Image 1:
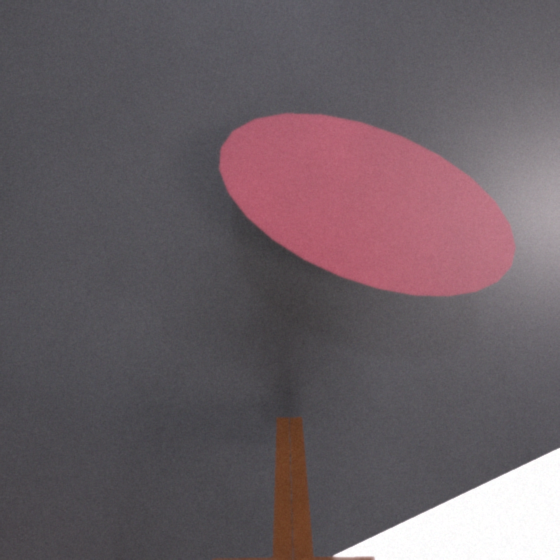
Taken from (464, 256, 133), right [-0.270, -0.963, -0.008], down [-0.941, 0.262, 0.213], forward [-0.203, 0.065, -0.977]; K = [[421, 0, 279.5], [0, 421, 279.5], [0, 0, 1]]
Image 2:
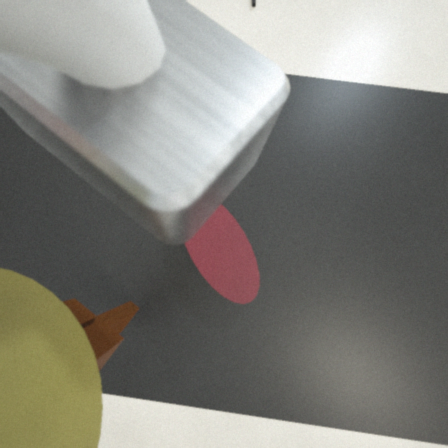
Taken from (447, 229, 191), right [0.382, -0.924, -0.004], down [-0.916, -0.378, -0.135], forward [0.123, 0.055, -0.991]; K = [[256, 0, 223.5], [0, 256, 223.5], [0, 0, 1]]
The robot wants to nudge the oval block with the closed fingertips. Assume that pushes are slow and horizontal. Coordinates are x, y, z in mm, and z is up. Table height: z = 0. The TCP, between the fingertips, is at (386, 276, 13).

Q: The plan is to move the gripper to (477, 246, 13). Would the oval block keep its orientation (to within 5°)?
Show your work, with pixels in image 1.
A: The push goes from (290, 444) to (307, 129).
In image 1, it goes mostly up.
The center of mass is at (362, 207).
The push's line passes left of the center of mass.
Pushing up, left of the center of mass, turns it clockwise.
Answer: No.

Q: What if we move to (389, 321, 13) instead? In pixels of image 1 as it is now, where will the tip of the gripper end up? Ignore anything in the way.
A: (154, 469)

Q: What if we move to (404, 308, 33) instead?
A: (158, 460)

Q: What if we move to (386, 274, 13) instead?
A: (294, 443)

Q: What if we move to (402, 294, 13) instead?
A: (220, 415)
